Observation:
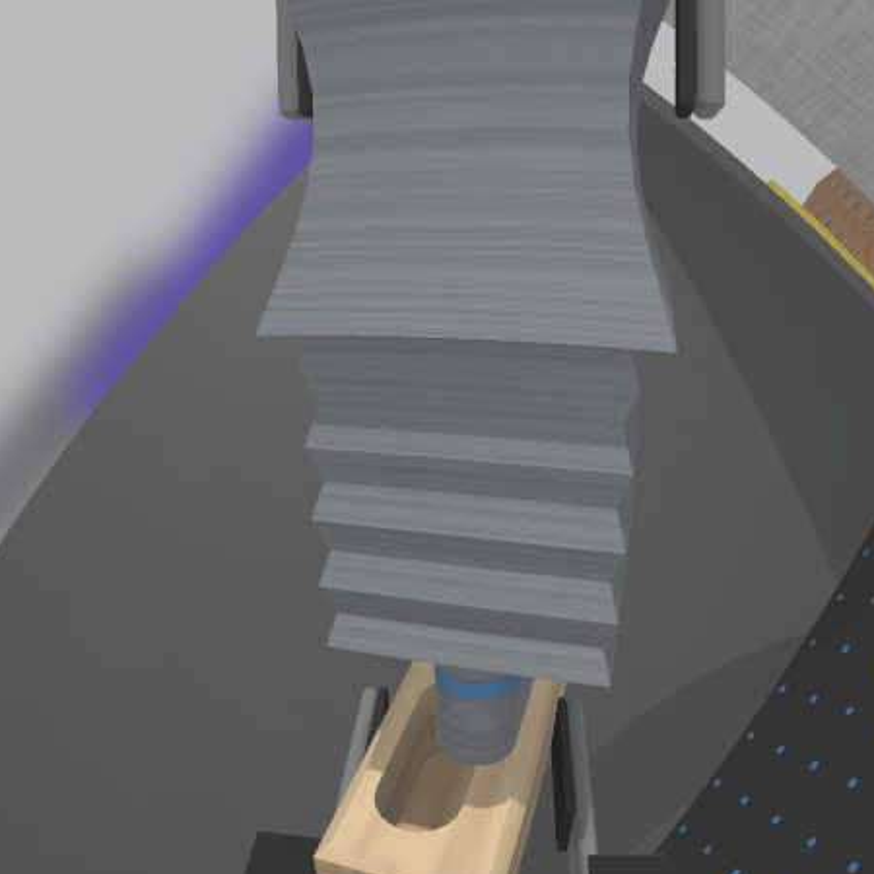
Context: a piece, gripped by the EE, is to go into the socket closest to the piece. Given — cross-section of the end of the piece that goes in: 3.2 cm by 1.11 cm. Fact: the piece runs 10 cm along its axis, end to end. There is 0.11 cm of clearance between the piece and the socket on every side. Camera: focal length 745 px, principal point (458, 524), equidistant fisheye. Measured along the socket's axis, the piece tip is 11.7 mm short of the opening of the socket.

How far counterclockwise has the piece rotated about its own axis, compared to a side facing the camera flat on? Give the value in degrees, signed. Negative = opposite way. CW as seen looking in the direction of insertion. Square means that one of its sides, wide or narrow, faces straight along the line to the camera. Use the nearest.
-12
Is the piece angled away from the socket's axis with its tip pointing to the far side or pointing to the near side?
Near side
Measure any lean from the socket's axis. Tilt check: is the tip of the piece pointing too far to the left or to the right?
right
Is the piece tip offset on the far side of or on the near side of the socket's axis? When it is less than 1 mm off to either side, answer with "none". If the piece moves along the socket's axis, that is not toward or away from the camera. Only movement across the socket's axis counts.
none
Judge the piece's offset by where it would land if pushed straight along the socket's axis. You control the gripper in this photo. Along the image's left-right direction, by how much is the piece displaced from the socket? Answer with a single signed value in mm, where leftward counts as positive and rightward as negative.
-8.1 mm
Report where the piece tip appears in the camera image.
(493, 695)
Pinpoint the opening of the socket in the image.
(439, 748)
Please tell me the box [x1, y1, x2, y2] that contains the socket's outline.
[374, 679, 496, 832]
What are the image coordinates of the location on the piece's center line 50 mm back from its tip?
(497, 360)
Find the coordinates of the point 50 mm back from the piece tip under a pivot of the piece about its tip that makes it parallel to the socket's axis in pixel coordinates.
(513, 368)
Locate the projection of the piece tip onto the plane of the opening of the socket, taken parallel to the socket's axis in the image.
(489, 748)
